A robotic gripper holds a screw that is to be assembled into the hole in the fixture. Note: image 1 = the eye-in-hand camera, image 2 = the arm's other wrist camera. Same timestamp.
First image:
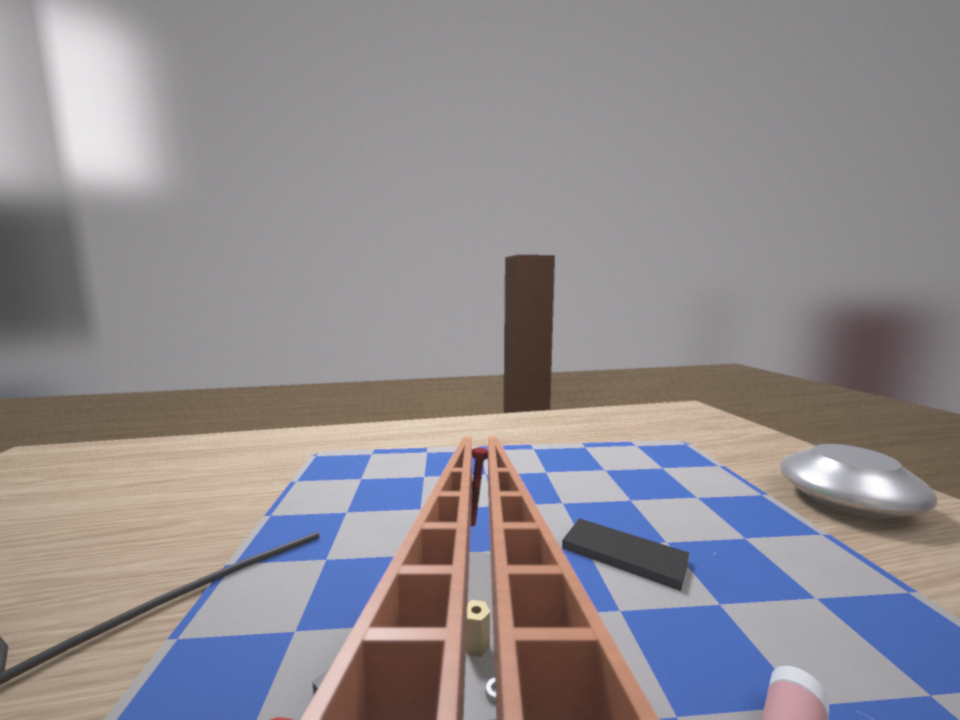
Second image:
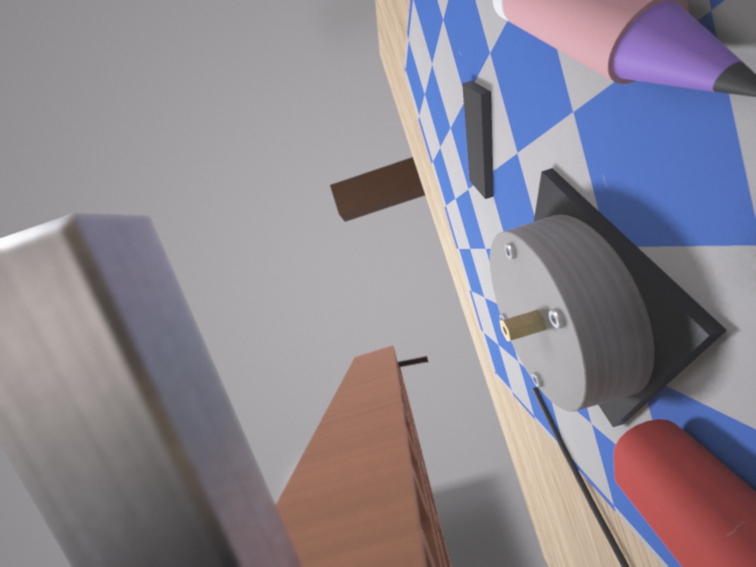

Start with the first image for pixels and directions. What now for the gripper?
Tilt the screw's back end 7° left, pivoting on its tip. Shift the screw 1.5 mm right and 1.2 mm away from the camera. Then guide it straight in.
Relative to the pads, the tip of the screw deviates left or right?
Left
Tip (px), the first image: [471, 524]
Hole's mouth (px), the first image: [476, 609]
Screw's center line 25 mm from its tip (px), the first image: [480, 451]
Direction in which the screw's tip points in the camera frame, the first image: [-0.12, 0.98, 0.18]
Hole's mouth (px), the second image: [504, 330]
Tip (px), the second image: [427, 359]
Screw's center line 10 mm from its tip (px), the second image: [402, 363]
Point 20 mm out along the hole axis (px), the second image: [455, 345]
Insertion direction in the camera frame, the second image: [0.95, -0.30, -0.05]
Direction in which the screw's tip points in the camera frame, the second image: [0.98, -0.19, -0.03]
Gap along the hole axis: 32.3 mm
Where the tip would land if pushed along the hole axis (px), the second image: [507, 335]
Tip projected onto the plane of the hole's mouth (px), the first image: [471, 612]
